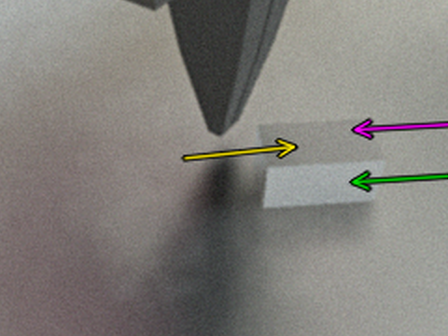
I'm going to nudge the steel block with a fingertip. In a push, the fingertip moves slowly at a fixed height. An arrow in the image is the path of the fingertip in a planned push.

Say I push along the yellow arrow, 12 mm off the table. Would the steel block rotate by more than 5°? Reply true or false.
true

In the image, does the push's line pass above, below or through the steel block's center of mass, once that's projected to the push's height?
Above it

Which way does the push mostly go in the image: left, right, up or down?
right

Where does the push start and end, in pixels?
From (184, 158) to (294, 146)
